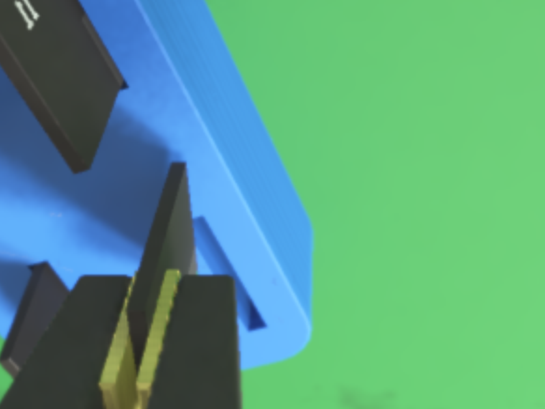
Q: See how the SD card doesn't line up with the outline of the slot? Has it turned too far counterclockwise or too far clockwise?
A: clockwise

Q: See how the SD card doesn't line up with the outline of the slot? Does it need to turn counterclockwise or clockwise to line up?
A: counterclockwise

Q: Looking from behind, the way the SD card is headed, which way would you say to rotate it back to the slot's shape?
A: Counterclockwise.

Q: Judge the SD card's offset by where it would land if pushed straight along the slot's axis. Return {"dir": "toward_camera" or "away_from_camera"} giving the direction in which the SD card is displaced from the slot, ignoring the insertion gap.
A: {"dir": "toward_camera"}

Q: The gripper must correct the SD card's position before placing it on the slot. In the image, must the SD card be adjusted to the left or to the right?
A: To the right

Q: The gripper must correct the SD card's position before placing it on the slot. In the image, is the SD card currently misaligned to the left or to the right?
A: To the left

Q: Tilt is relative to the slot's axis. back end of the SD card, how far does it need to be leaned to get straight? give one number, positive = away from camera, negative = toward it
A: +5°

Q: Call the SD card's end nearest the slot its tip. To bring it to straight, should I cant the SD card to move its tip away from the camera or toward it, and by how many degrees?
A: Tip toward the camera, 5°

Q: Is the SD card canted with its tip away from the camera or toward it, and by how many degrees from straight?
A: Tip away from the camera, 5°
